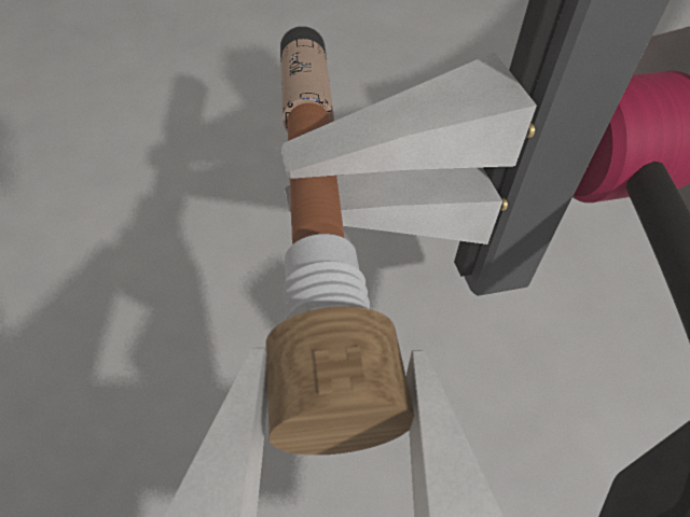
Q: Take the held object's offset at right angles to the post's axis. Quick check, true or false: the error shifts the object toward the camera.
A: True
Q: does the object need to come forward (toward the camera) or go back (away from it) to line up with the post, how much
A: back, 4.9 mm
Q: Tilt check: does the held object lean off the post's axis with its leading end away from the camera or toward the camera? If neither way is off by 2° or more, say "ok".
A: ok
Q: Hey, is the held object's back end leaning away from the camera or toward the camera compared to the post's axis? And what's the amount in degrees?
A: Away, 1.0°
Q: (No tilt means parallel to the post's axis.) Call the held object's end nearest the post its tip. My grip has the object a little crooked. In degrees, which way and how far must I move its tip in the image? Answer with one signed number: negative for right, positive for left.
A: -2.1°
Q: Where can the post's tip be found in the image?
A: (318, 240)
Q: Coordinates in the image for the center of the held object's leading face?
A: (320, 257)
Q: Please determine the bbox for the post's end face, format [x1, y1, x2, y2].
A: [292, 222, 344, 257]
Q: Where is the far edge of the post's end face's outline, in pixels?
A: (319, 257)
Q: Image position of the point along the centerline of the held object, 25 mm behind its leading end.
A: (330, 331)
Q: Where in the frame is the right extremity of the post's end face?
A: (344, 238)
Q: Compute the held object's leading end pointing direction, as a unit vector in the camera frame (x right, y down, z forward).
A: [-0.13, -0.77, 0.62]
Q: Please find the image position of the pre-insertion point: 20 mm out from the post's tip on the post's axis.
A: (322, 292)
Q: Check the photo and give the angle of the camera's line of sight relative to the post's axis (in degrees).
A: 48.3°
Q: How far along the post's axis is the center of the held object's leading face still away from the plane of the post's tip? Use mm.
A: 10.9 mm
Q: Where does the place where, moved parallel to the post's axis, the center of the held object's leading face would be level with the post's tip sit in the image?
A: (318, 229)
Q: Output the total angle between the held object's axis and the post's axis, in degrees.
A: 2.3°
